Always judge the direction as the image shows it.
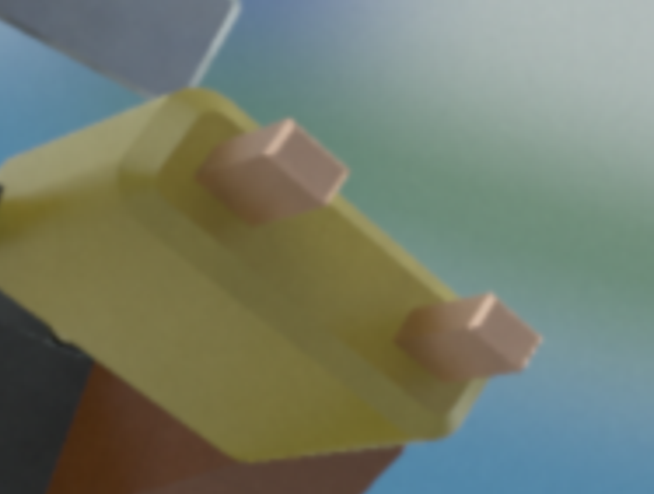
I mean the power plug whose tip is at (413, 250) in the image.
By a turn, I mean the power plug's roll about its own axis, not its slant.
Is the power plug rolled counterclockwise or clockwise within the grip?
clockwise
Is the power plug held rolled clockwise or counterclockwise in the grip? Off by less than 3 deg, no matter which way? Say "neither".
clockwise
